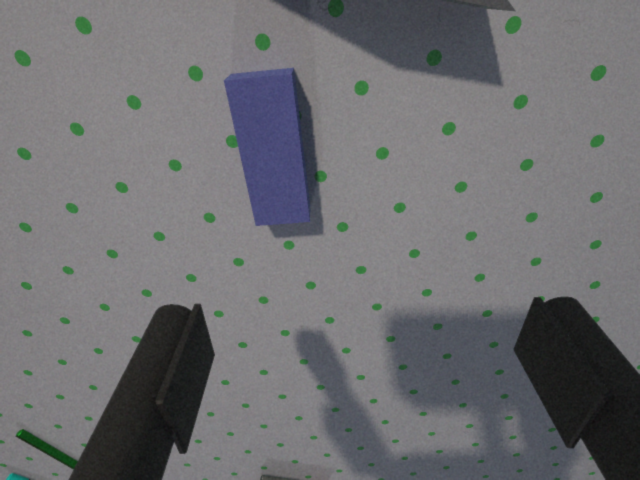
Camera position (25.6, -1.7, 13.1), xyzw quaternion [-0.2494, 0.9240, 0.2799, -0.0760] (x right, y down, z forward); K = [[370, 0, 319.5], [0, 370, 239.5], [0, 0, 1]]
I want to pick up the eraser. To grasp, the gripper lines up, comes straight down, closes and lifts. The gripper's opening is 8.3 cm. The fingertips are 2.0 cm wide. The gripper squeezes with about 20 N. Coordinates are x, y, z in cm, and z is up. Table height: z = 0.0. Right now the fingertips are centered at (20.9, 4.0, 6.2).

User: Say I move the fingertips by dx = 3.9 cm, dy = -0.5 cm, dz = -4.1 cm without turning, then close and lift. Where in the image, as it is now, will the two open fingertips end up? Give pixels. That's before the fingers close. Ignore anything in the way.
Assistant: (132, 180) and (389, 174)

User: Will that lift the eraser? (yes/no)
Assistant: no

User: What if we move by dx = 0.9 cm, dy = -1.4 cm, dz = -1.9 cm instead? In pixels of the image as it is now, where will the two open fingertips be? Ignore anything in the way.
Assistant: (211, 238) and (503, 231)

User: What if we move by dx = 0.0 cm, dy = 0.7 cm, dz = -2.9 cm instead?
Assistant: (222, 278) and (467, 273)

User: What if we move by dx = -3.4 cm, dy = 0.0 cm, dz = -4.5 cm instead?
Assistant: (319, 273) and (531, 268)

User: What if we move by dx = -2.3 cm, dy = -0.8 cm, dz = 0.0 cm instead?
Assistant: (298, 340) and (605, 334)

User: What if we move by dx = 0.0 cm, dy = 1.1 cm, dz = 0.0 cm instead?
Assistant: (194, 354) and (491, 348)
